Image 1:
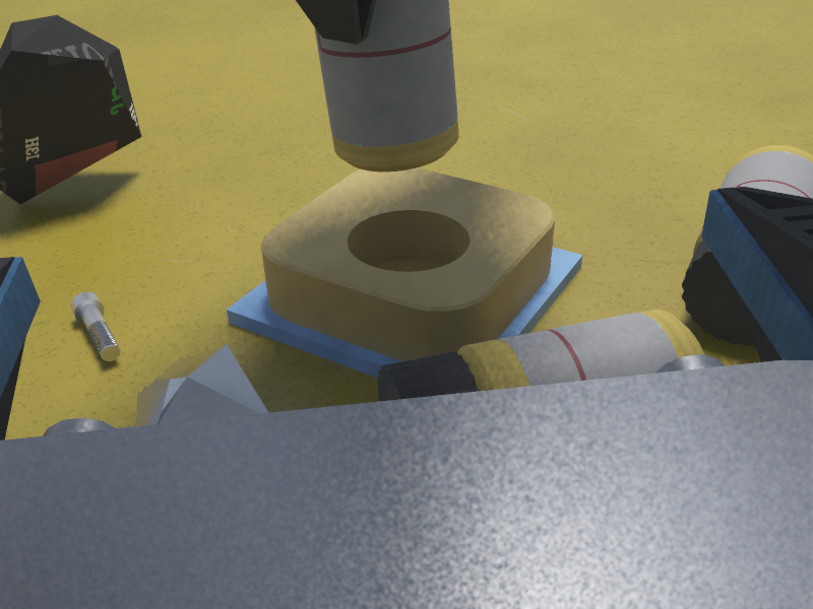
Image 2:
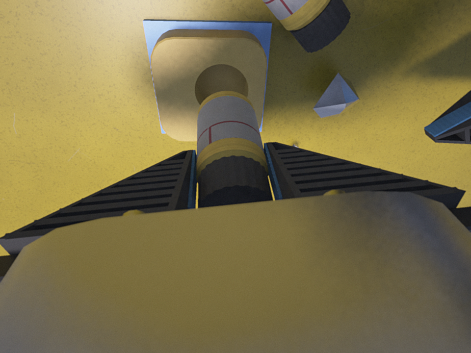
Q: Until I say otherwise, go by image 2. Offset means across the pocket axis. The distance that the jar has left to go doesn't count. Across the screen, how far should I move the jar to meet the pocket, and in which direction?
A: 1.0 mm to the left

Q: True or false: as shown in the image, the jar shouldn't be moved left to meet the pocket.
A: False

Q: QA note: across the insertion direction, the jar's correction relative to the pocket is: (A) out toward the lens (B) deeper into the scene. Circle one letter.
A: A

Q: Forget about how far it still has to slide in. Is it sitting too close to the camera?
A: No

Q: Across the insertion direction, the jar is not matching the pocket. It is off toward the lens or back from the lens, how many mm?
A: Back from the lens, 1.5 mm.

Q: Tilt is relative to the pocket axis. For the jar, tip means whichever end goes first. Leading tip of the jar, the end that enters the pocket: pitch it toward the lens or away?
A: Away
